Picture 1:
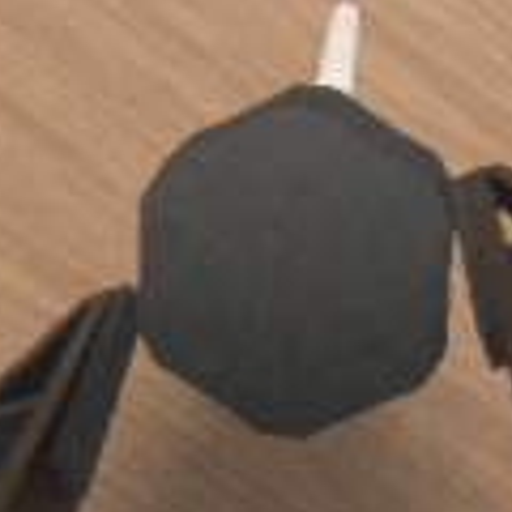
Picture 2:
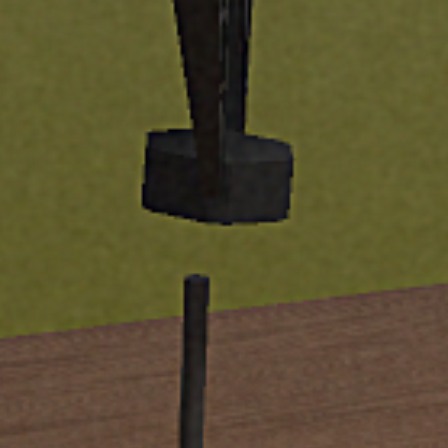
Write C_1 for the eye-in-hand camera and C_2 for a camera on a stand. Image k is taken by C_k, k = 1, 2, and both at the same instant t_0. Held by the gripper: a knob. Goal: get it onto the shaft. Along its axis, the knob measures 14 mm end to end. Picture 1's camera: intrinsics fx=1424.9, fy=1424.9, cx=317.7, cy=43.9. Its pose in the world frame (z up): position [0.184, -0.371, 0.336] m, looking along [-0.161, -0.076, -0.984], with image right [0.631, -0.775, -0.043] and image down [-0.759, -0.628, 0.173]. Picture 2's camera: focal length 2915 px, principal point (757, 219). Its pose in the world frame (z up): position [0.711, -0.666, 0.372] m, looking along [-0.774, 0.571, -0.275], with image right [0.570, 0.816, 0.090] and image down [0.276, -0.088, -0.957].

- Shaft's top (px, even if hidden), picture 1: (313, 222)
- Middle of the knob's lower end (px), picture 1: (308, 237)
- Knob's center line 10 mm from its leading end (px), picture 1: (296, 264)
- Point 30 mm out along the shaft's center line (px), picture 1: (299, 310)
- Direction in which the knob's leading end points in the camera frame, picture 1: [0.11, -0.15, 0.98]
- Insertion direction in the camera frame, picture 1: [0.04, -0.17, 0.98]
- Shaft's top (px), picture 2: (197, 278)
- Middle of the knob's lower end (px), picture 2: (214, 206)
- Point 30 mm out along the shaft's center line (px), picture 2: (202, 149)
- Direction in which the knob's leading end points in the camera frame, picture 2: [-0.13, 0.97, 0.22]
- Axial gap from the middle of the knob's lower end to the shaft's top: 18 mm
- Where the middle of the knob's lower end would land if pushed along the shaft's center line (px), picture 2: (211, 281)
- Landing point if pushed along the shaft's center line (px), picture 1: (315, 193)
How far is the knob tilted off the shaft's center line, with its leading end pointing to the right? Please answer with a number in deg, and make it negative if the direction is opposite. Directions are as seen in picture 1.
4
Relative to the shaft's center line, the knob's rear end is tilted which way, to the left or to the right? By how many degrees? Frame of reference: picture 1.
4° left
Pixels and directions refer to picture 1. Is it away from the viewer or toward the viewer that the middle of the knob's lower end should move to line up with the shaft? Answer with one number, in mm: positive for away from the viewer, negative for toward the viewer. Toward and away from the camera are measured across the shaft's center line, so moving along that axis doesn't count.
4
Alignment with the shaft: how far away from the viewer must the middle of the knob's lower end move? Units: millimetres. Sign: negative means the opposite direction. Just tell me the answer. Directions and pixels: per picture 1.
4
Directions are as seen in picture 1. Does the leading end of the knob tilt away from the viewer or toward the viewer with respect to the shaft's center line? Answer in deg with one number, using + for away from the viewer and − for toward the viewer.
1
